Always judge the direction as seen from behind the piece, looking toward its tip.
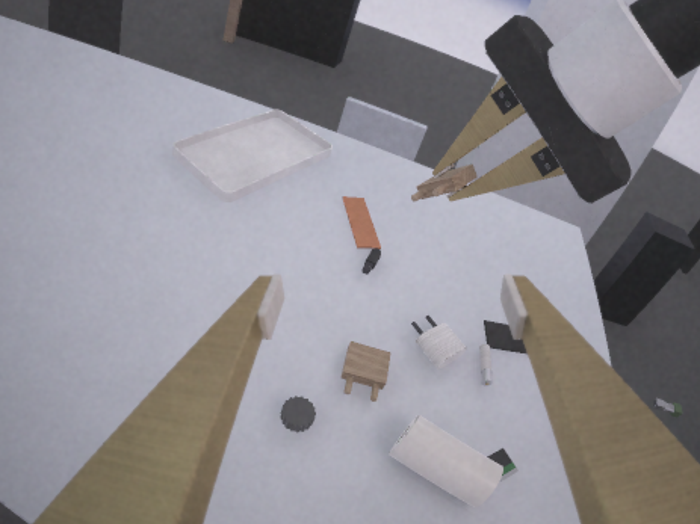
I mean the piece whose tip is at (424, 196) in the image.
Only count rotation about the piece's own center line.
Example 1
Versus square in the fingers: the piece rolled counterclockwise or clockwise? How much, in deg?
Counterclockwise, 15°
